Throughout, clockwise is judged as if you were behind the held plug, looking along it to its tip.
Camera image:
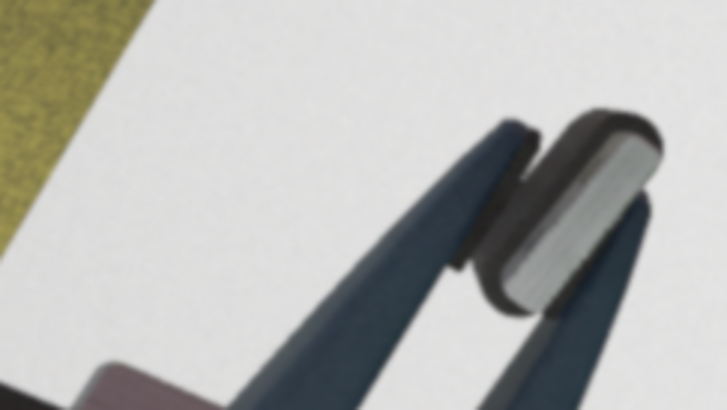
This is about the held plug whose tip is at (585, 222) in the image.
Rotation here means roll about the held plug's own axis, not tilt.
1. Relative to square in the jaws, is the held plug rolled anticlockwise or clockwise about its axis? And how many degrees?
anticlockwise, 9°
